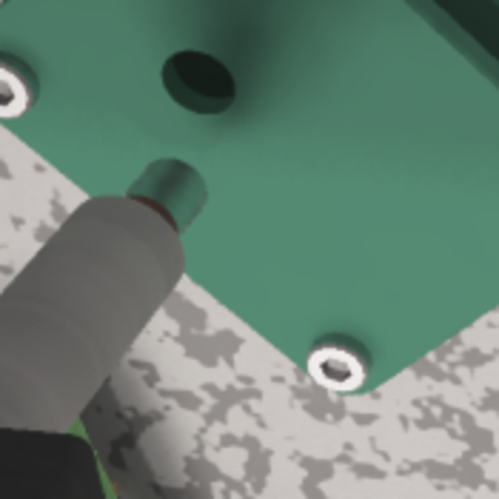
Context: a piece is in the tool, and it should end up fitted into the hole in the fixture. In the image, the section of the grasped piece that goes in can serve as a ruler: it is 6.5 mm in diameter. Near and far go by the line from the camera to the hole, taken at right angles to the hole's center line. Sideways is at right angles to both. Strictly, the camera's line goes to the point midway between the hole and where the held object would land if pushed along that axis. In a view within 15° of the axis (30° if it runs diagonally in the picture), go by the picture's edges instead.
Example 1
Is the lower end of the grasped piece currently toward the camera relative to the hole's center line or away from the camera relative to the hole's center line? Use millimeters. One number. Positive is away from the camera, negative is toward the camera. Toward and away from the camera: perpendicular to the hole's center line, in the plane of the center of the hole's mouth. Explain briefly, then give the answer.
Leading end at (176, 185), hole at (198, 82)
Gap along the axis ≈ 7.9 mm
Pushed straight in, it lands at (207, 139)
Its miss has a component of 43.4 px away from the camera
Scale that way ≈ 7.76 px/mm
Offset = 43.4 / 7.76 = 5.6 mm
Final answer: 5.6
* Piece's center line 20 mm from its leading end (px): (75, 310)
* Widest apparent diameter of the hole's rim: 79 px
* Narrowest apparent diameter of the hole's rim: 58 px
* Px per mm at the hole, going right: 10.6
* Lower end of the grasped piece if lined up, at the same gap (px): (167, 128)
